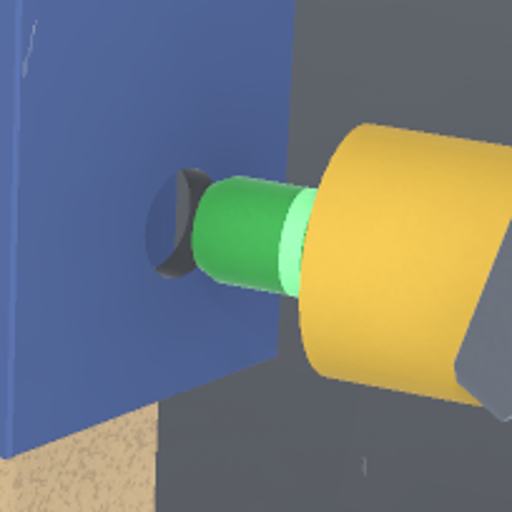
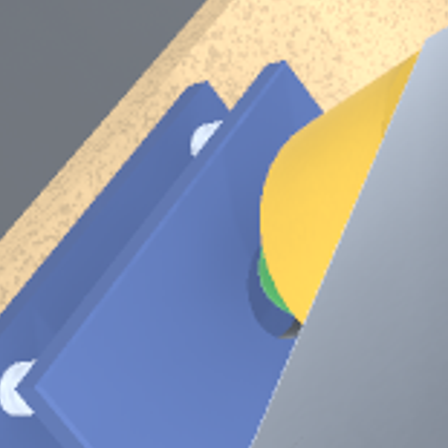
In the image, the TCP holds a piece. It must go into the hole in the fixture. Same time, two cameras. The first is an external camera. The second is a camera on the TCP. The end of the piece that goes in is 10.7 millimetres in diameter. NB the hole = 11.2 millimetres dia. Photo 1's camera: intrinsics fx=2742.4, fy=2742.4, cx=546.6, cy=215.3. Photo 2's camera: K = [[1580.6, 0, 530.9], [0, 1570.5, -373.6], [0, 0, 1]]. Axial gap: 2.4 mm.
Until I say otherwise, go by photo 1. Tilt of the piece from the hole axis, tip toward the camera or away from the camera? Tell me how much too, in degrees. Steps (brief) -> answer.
Tip at (211, 226)
20 mm back along its center line: (400, 259)
If it were straight, that would be at (374, 271)
The difference has a component of 27.1 px away from the camera
At about 5.74 px/mm, that's 27.1 / 5.74 = 4.7 mm
Its rear end leans asin(4.7 / 20) = 14° that way, so its tip points toward the camera
So: Toward, 14°

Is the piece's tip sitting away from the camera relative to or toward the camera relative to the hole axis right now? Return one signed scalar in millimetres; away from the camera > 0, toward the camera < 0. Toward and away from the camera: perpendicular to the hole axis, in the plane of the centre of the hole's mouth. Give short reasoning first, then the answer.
Photo 1: tip at (211, 226), hole at (182, 223)
Photo 2: tip at (293, 271), hole at (286, 284)
Let g be the gap along the axis, d the offset away from photo 1's camera, and s the offset downward in photo 1
s ≈ -0.5 mm
In photo 1 it looks 2.8 mm out along the axis: 0.79 g + 0.61 d = 2.8
In photo 2 it looks -1.2 mm across the axis (down is positive): -0.94 d - 0.34 s = -1.2
Solving: g = 2.4 mm, d = 1.5 mm
So: 1.5

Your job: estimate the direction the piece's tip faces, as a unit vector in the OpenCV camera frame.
[-0.95, -0.16, 0.28]

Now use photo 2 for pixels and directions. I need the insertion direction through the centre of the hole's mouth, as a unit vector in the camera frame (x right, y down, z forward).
[-0.75, 0.34, 0.57]

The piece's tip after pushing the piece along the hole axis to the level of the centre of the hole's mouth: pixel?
(279, 273)

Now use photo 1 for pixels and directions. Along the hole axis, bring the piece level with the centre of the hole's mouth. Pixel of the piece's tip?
(192, 221)

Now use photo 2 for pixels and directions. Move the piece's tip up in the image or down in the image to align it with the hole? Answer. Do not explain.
Down

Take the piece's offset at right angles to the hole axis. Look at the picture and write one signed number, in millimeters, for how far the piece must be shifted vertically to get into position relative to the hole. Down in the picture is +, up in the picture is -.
+1.2 mm
